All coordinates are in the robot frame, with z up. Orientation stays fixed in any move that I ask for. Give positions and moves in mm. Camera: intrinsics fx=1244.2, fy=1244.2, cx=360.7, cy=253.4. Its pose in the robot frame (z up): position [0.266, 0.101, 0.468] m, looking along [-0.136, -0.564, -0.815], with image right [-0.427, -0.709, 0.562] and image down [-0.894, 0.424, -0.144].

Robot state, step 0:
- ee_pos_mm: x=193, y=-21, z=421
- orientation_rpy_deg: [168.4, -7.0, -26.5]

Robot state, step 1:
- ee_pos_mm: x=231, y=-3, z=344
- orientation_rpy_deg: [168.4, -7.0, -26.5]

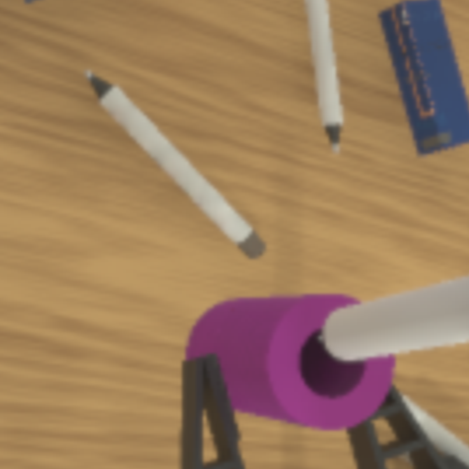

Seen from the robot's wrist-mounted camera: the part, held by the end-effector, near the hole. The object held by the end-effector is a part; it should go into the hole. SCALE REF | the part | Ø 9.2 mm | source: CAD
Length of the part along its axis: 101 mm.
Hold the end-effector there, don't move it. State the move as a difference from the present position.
x=0, y=0, z=0
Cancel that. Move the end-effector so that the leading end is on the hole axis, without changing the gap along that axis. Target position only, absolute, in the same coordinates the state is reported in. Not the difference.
x=226, y=-3, z=344
